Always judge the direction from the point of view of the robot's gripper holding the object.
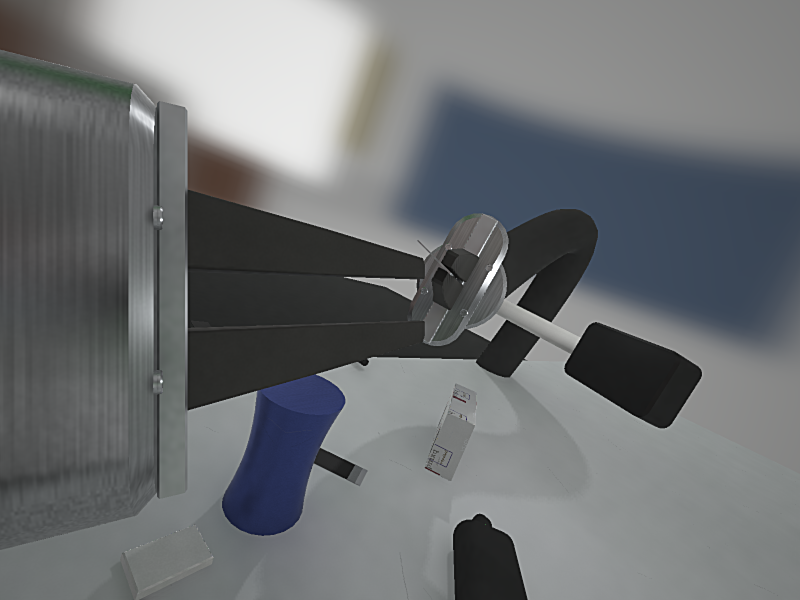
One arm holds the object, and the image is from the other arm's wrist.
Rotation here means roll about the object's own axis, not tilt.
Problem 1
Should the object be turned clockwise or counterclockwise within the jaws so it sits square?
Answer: Clockwise
